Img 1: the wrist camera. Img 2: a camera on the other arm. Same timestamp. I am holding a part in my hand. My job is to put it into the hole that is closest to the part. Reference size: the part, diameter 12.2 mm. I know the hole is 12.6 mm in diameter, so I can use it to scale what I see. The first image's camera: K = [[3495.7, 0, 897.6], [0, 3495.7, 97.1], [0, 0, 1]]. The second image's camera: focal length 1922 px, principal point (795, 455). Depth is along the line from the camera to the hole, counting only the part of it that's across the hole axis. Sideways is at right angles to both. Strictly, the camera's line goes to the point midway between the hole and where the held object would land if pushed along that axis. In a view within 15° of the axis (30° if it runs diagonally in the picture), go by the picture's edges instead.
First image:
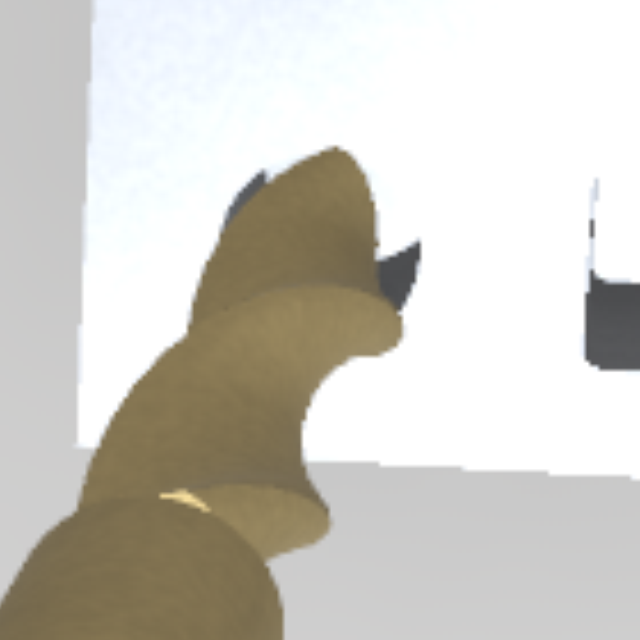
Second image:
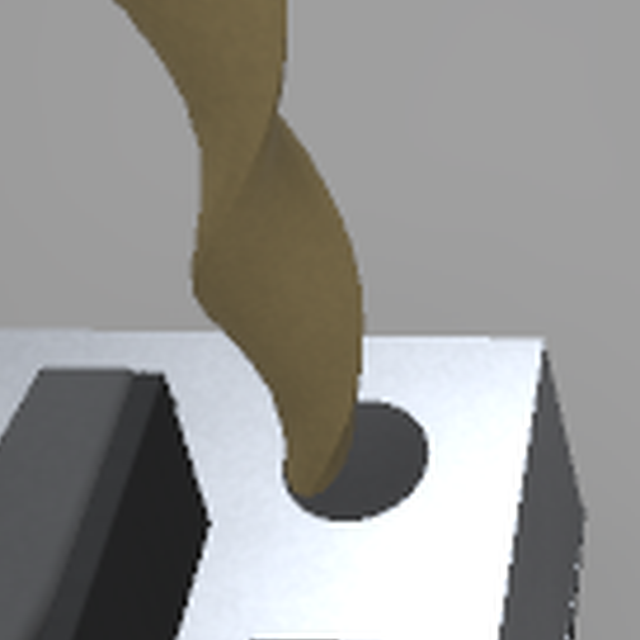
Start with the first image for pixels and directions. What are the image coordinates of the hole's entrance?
(319, 252)

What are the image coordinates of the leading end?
(333, 241)

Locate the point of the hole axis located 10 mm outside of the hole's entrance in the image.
(303, 286)

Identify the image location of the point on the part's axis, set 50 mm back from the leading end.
(187, 542)

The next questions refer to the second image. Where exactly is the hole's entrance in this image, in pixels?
(356, 460)

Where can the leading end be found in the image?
(320, 439)

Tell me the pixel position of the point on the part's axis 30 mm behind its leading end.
(244, 164)

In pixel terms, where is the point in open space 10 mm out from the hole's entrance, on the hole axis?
(328, 390)

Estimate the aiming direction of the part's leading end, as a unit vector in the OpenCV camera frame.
[-0.01, 0.64, 0.77]

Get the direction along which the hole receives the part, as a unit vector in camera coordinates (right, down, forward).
[0.03, 0.57, 0.82]

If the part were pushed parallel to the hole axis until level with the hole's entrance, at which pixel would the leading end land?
(336, 479)

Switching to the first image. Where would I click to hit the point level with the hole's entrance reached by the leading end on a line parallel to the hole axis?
(342, 222)

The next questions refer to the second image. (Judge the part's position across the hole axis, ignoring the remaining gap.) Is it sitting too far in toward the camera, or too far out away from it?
Too far in toward the camera

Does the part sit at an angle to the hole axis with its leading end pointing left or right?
Left

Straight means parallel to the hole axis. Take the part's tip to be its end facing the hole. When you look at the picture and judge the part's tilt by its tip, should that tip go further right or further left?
The tip should go further right.

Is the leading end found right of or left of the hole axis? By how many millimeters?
Left, 2.1 mm

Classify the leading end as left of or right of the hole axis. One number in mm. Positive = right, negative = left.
-2.1

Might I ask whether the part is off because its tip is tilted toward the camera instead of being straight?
Yes

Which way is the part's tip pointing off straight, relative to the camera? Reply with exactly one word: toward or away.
toward

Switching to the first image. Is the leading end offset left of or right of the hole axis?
Right

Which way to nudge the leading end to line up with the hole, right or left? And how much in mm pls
Left, 1.5 mm
